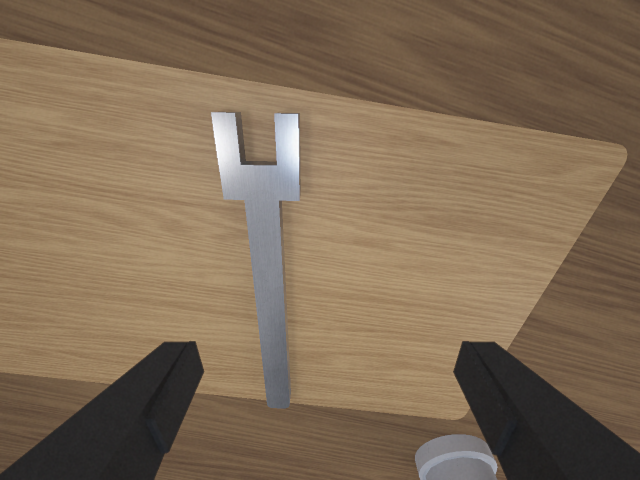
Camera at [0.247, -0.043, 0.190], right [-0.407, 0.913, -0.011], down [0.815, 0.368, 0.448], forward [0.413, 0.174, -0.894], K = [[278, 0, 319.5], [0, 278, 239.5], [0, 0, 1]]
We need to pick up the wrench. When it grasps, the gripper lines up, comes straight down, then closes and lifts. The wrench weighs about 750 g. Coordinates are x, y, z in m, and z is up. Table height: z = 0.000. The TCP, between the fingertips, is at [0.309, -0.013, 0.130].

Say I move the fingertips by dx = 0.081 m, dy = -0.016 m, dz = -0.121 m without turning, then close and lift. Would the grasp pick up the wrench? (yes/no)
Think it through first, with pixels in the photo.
Open fingertips: [217, 291] and [313, 291]
Their height above the table: 0.010 m
Way in: clear.
The fingers overlap it by 0.004 m from their tips.
Width at the pads: 0.022 m
Once gripped, the pads press on it head-on.
Weight: about 750 g
Center of mass: [270, 283], 0.005 m horizontally from the middle of where it's gripped
The pads can hold that.
Answer: yes
